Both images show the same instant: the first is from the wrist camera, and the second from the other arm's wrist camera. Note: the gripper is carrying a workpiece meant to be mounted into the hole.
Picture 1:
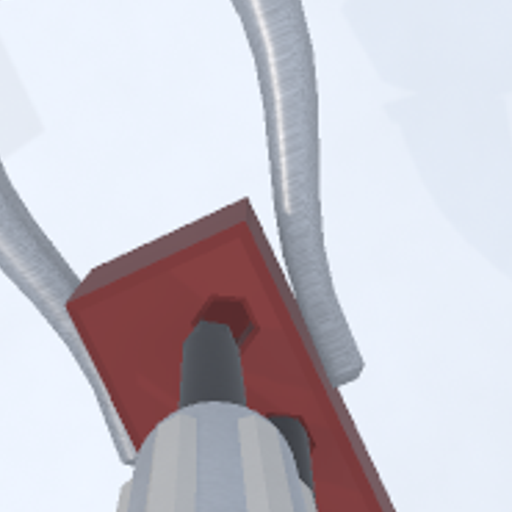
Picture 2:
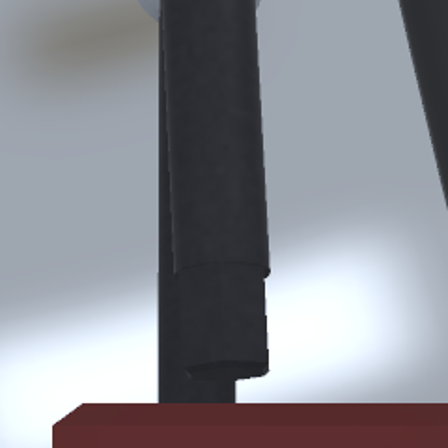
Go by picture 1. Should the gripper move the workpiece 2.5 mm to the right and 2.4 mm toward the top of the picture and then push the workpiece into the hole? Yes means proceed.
No. Tilt the workpiece's back end 2° to the left, pivoting on its tip. Twist it 4° anticlockwise, as seen from its back end. Then make that move, and push it straight in.
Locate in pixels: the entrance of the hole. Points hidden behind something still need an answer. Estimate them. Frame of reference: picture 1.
[225, 326]
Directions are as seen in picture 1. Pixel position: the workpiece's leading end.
[210, 345]
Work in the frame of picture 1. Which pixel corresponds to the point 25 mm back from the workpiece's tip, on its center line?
[211, 376]
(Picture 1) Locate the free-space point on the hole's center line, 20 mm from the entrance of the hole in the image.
[222, 350]
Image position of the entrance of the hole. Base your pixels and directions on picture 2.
[193, 423]
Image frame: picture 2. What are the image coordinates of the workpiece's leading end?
[227, 374]
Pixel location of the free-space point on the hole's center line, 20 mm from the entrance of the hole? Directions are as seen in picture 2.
[193, 221]
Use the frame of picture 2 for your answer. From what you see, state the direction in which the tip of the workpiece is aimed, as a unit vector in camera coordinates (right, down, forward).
[0.05, 0.99, -0.09]
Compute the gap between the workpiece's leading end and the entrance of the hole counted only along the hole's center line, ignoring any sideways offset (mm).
4.9 mm
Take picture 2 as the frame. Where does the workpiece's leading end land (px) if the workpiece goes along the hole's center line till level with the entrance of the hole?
[227, 424]
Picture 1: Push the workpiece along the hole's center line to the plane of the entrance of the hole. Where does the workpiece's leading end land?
[211, 339]
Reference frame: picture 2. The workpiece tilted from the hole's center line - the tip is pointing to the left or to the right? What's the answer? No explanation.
right
